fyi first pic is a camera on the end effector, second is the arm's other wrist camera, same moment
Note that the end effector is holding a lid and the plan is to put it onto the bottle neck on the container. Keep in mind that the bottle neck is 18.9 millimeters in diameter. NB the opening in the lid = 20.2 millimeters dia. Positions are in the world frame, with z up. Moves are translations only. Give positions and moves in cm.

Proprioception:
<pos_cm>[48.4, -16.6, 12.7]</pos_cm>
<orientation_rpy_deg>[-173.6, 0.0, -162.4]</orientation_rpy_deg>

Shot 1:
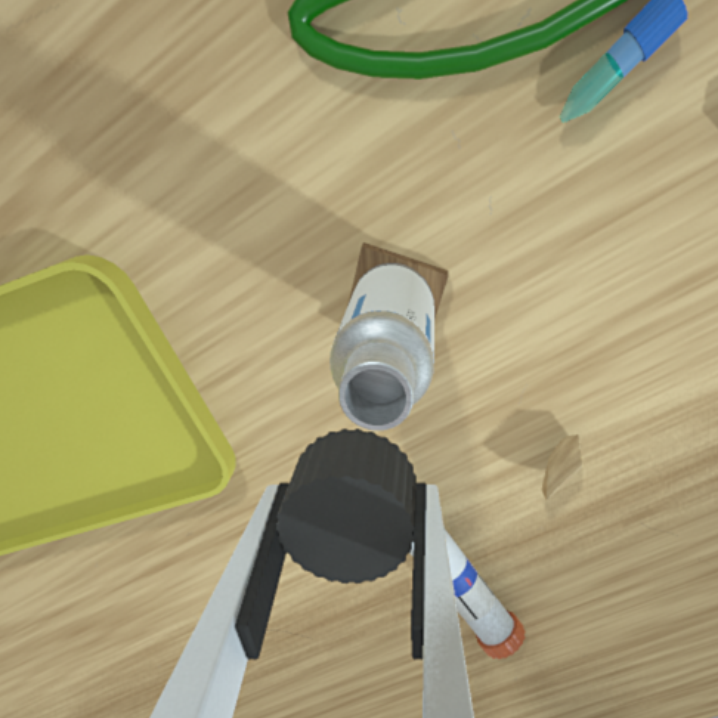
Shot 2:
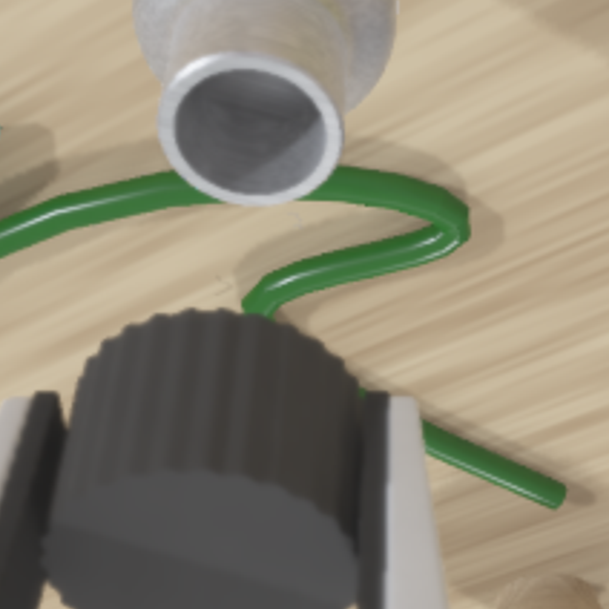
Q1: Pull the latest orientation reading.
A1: [-173.6, 0.0, -162.4]
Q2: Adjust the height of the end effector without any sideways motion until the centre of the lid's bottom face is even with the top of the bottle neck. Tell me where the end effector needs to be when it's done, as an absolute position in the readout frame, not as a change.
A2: [48.4, -16.6, 8.9]
